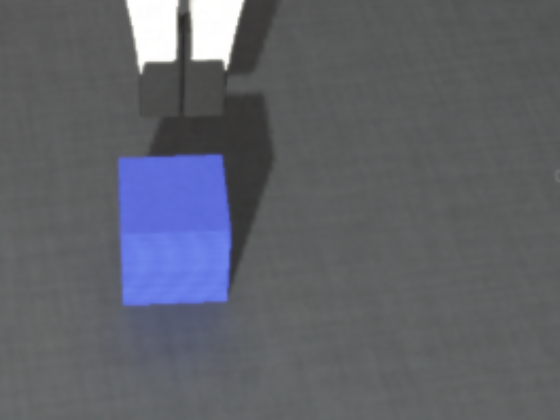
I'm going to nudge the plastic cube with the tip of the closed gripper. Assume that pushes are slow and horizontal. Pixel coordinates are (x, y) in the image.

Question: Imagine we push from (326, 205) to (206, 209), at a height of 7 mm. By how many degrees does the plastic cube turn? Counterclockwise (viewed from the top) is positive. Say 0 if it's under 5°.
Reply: 29
